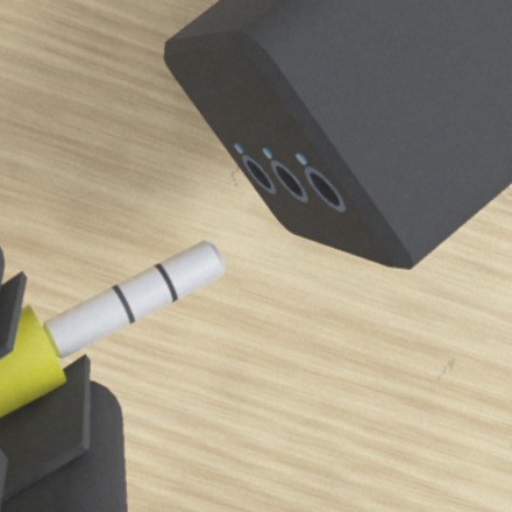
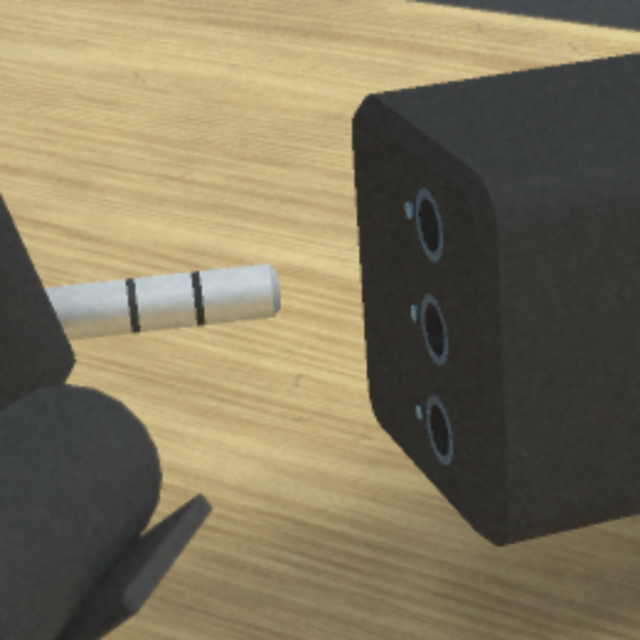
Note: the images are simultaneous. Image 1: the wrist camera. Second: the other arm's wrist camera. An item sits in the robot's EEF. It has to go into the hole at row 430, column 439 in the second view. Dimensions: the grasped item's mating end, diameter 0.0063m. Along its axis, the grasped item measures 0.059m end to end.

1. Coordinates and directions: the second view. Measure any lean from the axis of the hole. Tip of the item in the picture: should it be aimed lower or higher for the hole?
higher
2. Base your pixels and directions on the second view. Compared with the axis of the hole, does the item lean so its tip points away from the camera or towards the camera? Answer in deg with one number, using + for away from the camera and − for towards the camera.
-11
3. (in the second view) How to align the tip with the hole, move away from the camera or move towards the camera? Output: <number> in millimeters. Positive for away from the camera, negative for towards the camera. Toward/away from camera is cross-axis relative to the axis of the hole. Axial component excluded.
+8
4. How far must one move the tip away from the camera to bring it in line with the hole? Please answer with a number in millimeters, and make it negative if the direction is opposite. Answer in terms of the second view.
+8
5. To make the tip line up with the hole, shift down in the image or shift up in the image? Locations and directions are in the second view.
down
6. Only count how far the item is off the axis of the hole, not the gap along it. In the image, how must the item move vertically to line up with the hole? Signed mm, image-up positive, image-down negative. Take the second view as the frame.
-20 mm
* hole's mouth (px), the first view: [259, 174]
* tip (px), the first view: [218, 255]
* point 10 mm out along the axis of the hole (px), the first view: [216, 208]
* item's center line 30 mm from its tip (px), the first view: [47, 342]
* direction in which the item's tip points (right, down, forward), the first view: [0.89, -0.42, 0.16]
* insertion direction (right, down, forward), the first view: [0.79, -0.60, 0.15]
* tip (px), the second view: [278, 289]
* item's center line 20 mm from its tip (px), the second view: [107, 308]
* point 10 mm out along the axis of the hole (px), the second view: [364, 446]
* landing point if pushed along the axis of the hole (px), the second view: [428, 262]
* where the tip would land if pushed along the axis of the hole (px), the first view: [308, 181]
